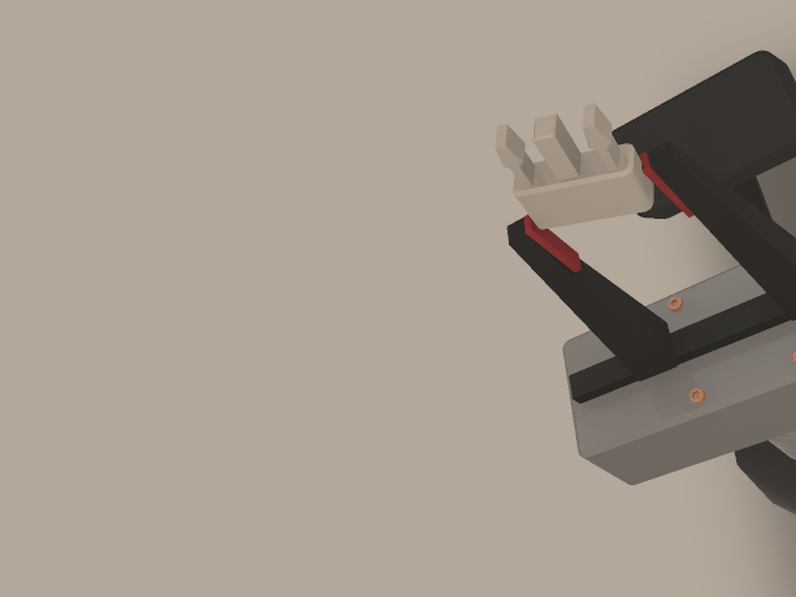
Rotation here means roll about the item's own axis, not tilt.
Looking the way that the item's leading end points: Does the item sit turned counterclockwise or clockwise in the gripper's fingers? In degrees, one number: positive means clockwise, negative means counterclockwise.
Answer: -12

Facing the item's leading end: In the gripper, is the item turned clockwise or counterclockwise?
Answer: clockwise

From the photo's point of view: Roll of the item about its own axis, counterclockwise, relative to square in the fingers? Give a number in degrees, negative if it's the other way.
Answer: -12
